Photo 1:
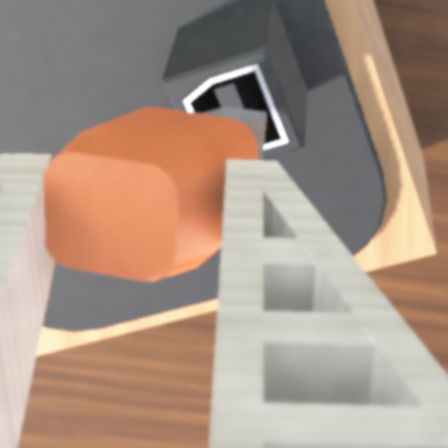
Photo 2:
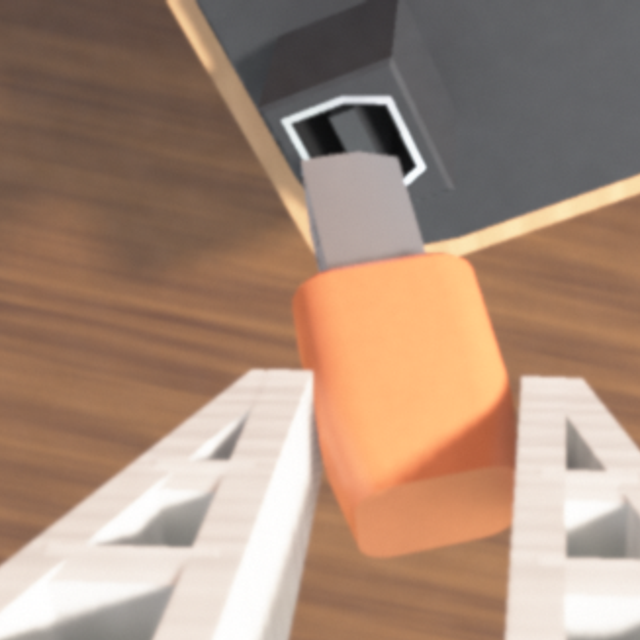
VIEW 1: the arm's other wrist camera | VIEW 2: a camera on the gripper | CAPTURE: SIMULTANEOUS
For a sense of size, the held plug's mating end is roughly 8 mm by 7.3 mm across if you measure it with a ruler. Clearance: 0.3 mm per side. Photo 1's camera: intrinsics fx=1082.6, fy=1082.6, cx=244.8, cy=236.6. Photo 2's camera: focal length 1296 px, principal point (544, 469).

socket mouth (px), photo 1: (234, 115)
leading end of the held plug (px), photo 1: (229, 146)
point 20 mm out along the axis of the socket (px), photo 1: (216, 216)
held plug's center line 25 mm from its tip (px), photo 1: (134, 202)
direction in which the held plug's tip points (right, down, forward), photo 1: [0.30, -0.26, 0.92]
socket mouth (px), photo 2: (358, 151)
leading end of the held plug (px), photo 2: (351, 188)
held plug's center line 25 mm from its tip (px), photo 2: (422, 451)
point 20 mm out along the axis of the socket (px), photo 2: (339, 288)
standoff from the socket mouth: 6.3 mm
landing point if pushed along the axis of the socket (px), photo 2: (357, 149)
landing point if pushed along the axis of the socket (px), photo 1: (234, 117)

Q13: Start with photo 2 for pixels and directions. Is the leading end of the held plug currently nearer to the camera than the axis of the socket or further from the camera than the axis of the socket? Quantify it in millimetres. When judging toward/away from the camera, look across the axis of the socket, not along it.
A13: nearer, 0.2 mm

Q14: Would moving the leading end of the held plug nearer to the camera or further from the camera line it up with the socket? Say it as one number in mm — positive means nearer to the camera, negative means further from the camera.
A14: -0.2

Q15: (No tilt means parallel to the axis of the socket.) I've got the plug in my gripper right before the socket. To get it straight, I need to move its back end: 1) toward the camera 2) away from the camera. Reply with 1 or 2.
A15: 1

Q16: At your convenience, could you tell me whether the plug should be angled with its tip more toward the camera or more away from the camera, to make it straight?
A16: Away

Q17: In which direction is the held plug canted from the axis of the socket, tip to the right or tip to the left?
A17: left

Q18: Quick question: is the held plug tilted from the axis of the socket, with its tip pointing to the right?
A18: no

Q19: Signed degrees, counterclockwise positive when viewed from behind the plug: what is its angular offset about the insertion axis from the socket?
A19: -22

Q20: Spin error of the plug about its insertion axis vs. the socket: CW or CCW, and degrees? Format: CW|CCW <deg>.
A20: CW 22

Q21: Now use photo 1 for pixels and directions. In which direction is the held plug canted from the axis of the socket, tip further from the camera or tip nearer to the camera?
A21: further
